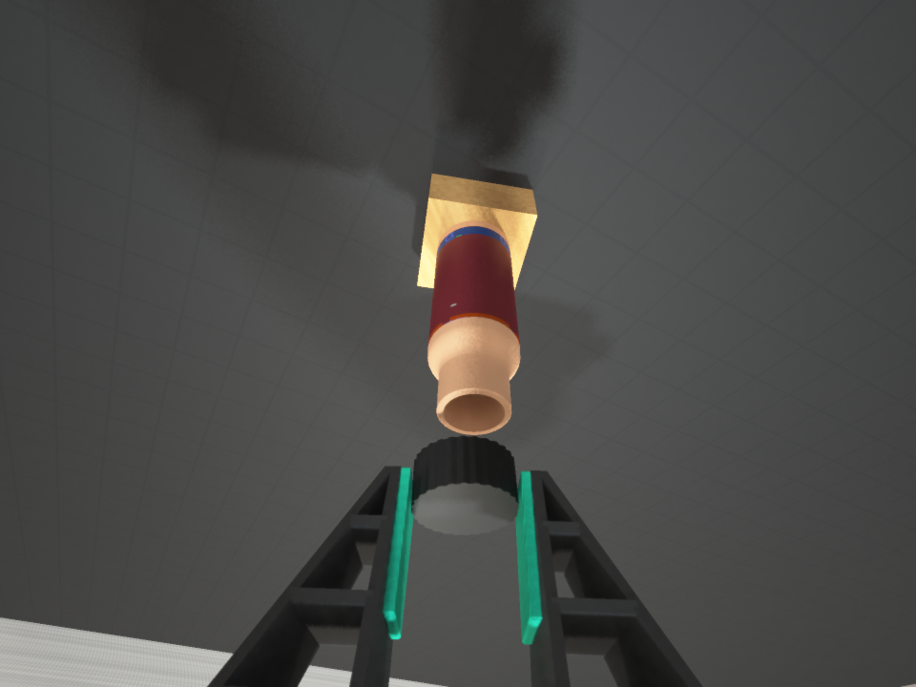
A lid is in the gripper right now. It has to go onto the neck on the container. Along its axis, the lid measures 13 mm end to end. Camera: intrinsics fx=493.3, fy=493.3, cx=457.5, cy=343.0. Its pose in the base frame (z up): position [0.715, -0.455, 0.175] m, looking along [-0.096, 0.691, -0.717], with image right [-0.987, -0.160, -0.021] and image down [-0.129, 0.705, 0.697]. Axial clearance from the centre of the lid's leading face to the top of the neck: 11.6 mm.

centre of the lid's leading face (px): (464,465)
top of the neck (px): (474,413)
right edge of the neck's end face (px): (511,414)
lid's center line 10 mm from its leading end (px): (465,501)
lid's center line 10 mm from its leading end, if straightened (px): (463,501)
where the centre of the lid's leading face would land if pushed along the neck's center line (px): (464,428)
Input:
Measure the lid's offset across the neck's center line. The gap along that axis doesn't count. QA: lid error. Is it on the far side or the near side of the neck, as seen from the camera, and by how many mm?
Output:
Far side, 6.4 mm
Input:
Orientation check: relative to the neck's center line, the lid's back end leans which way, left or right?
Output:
right
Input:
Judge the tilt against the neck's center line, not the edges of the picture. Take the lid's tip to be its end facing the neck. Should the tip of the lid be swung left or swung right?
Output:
It should be swung right.
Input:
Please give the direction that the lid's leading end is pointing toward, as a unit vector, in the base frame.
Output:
[0.03, 0.01, -1.00]
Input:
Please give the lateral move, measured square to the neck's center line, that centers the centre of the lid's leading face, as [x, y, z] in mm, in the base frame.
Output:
[-1.3, -6.8, 0.0]
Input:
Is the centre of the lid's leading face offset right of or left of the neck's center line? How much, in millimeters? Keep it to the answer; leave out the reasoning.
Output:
left, 2.5 mm
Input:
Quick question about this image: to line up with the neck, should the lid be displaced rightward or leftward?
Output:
It should be displaced rightward.
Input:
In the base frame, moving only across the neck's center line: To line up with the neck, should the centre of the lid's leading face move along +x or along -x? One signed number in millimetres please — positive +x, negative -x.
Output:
-1.3
